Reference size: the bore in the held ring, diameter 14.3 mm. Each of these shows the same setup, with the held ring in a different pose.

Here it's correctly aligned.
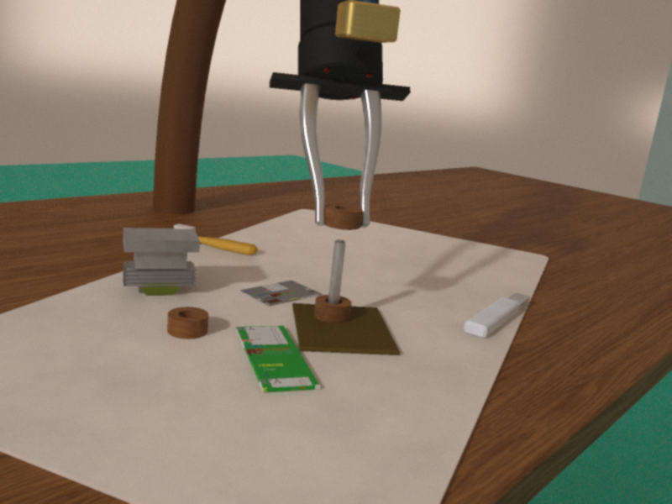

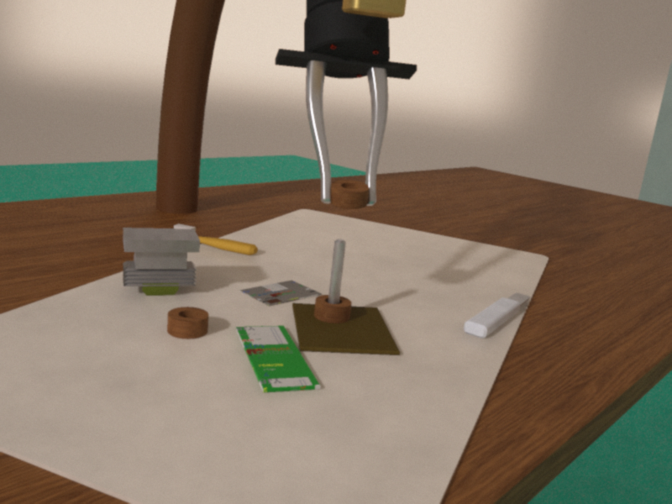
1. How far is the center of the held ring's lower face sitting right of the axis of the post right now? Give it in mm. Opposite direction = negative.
3.1

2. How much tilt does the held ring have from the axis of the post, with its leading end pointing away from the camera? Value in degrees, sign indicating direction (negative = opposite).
9

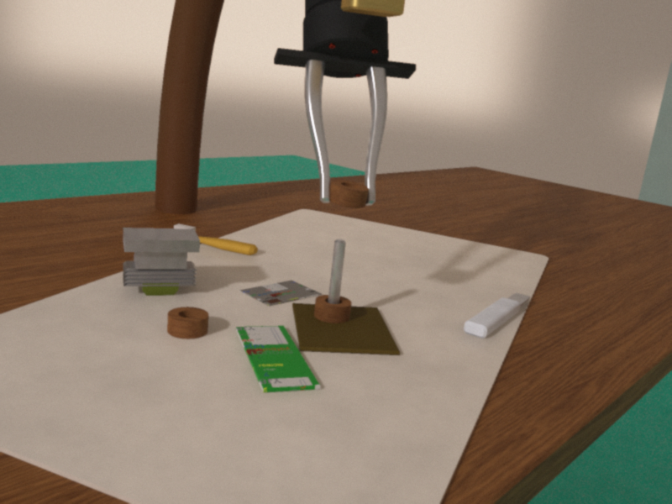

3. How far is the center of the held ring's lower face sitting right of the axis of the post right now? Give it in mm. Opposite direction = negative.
1.7

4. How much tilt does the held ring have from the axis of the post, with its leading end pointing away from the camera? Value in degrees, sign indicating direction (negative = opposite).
4

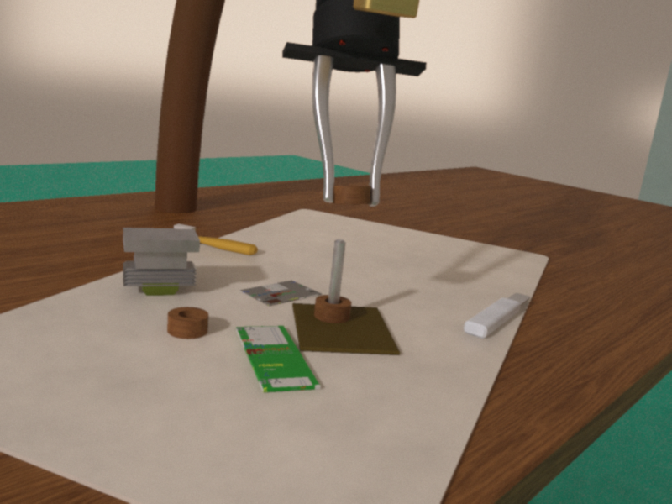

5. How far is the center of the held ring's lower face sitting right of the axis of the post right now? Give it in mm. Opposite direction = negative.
5.3

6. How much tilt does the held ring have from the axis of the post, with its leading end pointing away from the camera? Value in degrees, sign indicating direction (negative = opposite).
-8

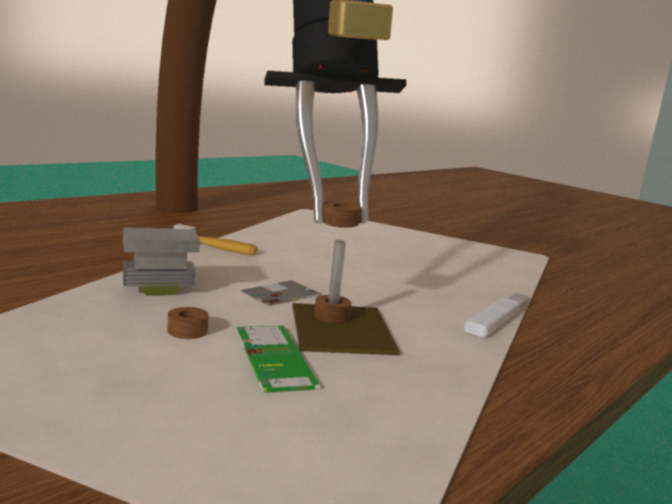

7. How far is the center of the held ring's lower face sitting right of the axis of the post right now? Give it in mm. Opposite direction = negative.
-1.2

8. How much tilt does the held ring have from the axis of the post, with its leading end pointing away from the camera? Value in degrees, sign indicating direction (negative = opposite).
3

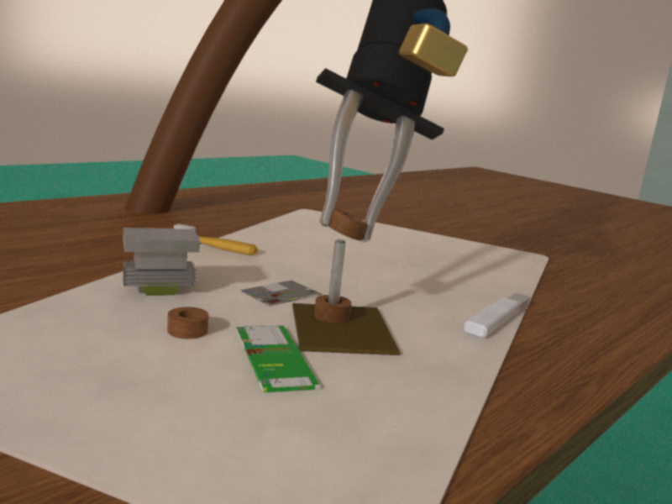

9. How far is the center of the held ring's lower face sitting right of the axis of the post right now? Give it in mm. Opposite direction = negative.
2.0

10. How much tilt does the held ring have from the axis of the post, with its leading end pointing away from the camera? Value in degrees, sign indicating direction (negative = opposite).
-6

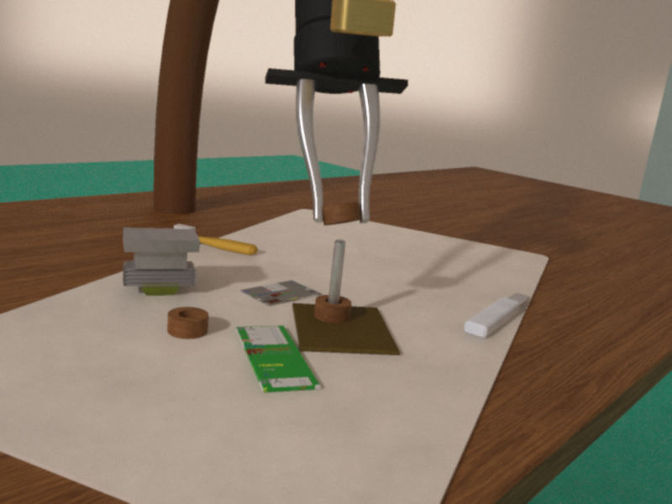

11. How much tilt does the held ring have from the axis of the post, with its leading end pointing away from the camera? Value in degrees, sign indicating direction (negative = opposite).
-16
